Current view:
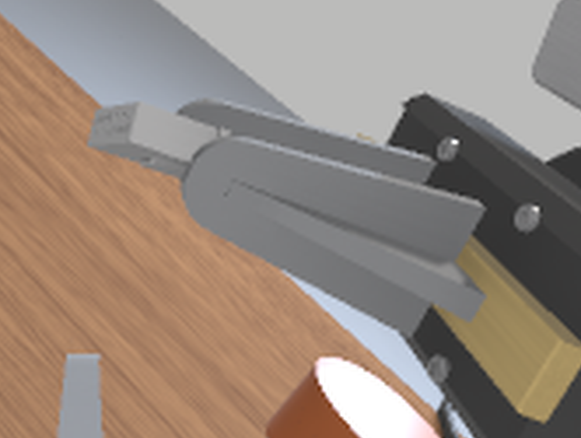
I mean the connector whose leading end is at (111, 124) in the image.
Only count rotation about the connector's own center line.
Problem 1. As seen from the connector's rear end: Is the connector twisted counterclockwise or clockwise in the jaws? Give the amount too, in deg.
clockwise, 28.3°
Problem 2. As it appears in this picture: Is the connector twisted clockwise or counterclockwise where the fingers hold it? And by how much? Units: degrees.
counterclockwise, 28.3°
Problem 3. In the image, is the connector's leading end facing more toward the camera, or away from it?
toward
